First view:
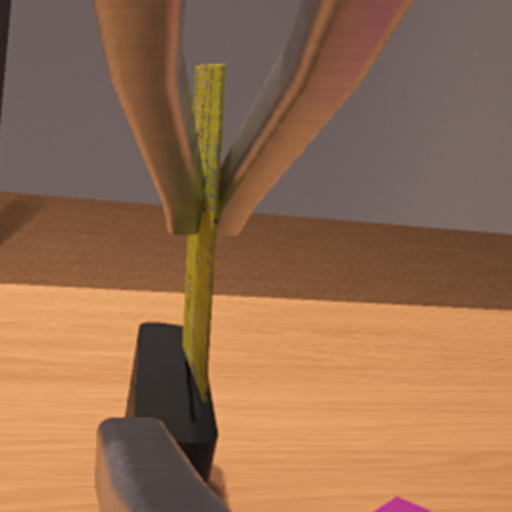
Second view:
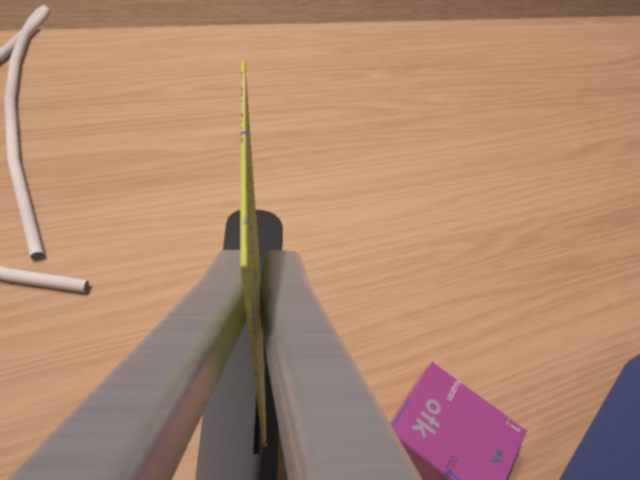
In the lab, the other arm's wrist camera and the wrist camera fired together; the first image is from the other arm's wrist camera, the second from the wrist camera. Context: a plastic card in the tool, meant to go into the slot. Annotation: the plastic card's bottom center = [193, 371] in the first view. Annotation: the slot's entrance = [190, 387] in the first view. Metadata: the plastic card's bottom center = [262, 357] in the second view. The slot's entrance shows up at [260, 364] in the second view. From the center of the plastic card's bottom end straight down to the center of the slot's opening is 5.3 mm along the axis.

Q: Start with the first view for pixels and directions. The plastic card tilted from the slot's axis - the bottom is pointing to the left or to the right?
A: Right
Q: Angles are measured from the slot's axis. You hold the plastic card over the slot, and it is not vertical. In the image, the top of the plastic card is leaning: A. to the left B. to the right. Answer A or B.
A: A
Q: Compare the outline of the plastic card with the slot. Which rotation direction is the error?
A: Counterclockwise
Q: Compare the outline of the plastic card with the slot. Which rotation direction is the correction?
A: Clockwise
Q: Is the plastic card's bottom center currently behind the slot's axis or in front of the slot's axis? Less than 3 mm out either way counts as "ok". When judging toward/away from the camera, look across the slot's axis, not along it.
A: ok
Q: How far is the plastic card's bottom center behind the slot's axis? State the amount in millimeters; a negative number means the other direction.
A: 0.1
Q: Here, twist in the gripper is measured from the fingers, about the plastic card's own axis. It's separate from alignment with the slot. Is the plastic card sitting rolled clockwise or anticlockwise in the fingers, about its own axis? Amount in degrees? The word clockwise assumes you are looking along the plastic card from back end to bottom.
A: Anticlockwise, 4°
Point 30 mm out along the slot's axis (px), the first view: [208, 291]
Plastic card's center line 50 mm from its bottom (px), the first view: [202, 202]
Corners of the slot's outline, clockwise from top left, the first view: [185, 360], [189, 360], [196, 421], [191, 420]
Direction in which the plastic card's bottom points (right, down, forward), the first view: [0.00, 0.94, 0.34]
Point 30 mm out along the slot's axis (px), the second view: [269, 319]
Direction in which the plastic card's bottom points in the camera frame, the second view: [-0.06, 0.63, 0.77]
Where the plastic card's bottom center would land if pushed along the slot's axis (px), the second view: [260, 364]
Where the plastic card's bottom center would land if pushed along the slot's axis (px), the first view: [190, 387]
